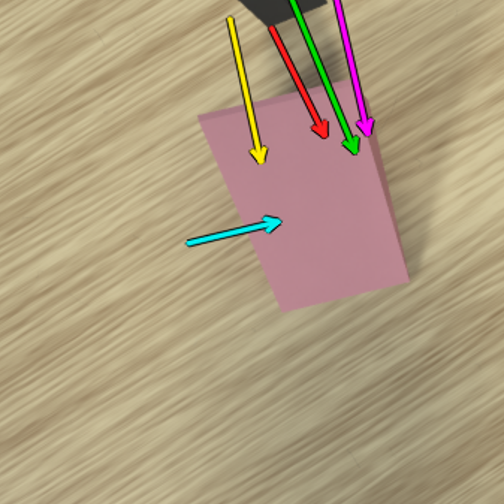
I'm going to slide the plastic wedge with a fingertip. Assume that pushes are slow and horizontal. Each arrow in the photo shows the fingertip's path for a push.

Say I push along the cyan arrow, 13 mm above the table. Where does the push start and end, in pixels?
From (188, 243) to (278, 221)

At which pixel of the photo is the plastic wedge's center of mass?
(312, 177)

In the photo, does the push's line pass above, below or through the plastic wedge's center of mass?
Below it

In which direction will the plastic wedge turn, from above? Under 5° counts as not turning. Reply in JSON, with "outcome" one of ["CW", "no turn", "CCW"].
{"outcome": "CCW"}
